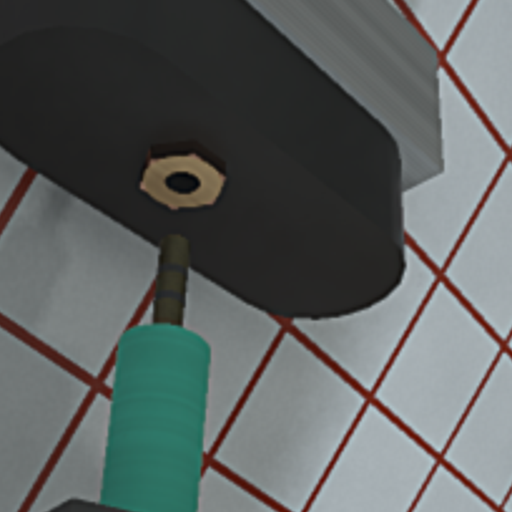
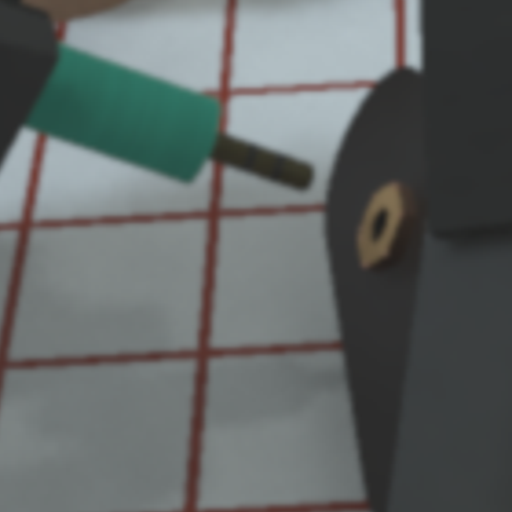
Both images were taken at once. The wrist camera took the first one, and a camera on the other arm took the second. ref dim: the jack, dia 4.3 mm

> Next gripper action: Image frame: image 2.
Tilt the grasped connector's tail end 3 degrees toward the viewer, pivoting on its tip. Shift the grasped connector 2 mm toward the bottom of the picture and 1 mm toward the viewer. Then slide it straight in.
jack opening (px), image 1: (182, 182)
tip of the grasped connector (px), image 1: (175, 240)
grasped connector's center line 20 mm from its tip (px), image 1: (159, 397)
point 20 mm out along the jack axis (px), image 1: (177, 329)
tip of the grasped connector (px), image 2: (310, 179)
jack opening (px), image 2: (379, 224)
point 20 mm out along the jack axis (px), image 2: (228, 170)
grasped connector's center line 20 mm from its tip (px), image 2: (153, 124)
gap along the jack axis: 10 mm
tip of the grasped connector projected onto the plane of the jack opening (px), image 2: (382, 205)
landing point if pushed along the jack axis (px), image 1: (178, 169)
